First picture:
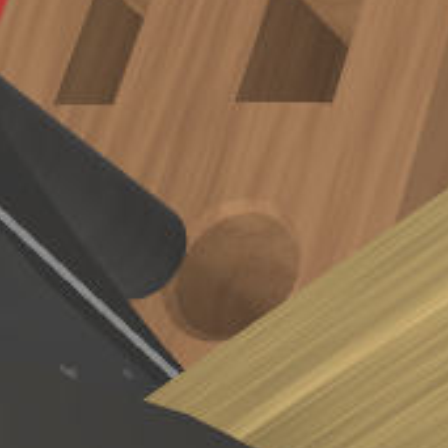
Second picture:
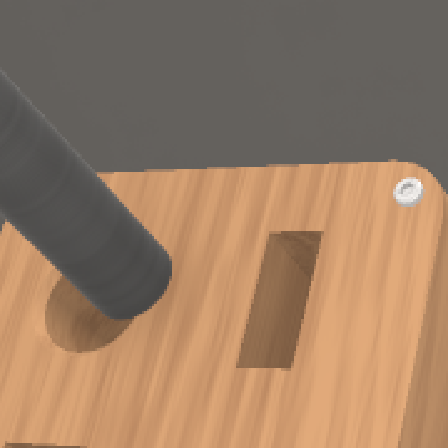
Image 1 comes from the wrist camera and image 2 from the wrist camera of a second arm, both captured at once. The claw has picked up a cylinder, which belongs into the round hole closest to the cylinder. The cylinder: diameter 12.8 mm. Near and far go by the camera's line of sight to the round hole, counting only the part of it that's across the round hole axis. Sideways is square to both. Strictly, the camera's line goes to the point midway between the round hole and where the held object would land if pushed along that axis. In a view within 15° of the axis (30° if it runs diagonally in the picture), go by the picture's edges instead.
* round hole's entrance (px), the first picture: (229, 269)
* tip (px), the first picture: (141, 251)
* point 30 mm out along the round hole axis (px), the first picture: (89, 149)
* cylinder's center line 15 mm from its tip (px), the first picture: (72, 200)
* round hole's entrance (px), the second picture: (88, 298)
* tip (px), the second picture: (132, 280)
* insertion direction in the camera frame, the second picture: [0.42, 0.48, 0.77]
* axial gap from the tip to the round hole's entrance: 4 mm
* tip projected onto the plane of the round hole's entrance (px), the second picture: (147, 294)
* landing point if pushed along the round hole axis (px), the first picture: (161, 267)
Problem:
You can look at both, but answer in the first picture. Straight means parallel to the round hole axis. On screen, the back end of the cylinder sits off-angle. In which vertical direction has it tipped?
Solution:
Down
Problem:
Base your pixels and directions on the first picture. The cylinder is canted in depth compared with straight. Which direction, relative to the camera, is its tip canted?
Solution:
Away from the camera
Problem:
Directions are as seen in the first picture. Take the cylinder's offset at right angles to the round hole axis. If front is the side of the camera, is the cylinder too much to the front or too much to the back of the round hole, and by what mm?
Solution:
Too much to the back, 8 mm.
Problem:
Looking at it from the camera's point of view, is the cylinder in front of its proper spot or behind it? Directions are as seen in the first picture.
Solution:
behind
